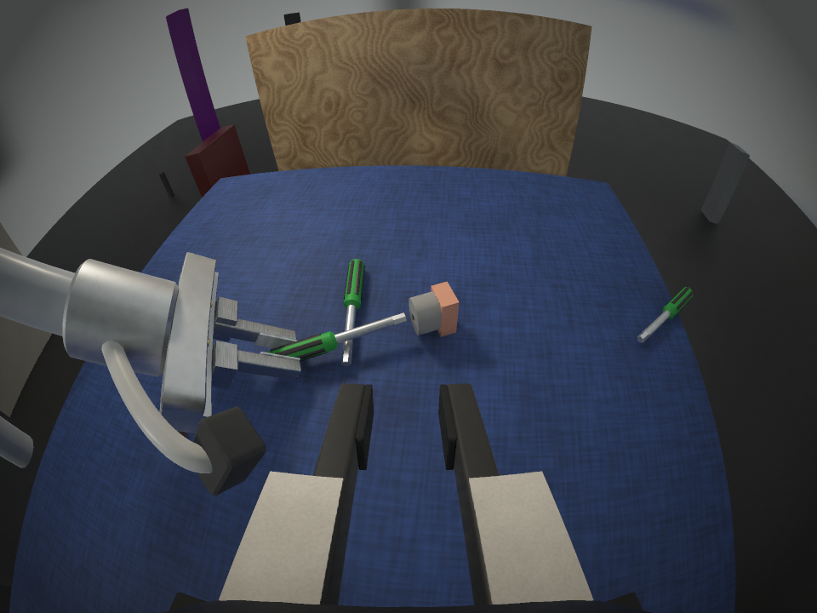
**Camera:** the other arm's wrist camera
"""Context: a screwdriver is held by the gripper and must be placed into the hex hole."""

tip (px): (405, 316)
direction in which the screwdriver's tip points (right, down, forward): [0.95, -0.30, 0.12]
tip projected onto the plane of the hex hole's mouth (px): (412, 314)
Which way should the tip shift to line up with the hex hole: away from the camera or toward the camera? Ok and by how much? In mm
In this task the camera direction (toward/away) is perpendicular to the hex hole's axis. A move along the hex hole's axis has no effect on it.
Hard to tell from this view: probably between 8.0 mm toward and 11.0 mm away. I'd look again from closer, or from another side.
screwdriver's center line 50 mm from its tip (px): (342, 337)
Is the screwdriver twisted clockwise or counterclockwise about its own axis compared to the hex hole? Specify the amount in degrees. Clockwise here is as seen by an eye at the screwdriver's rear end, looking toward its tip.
Unclear from this view: probably between 38° clockwise and 9° counterclockwise. I'd look again from closer, or from another side.
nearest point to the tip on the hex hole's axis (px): (406, 321)
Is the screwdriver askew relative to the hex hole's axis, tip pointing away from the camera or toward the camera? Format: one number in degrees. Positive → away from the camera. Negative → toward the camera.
-3
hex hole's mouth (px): (413, 319)
